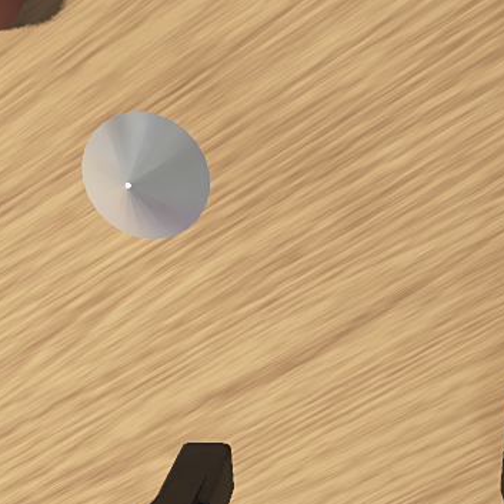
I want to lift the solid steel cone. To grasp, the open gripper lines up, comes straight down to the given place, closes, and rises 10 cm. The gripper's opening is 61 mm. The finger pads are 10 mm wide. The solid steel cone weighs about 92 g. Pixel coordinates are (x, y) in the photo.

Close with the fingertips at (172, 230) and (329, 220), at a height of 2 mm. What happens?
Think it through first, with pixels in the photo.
Way in: a finger hits the solid steel cone at (147, 220).
Answer: A finger hits the solid steel cone on the way in.
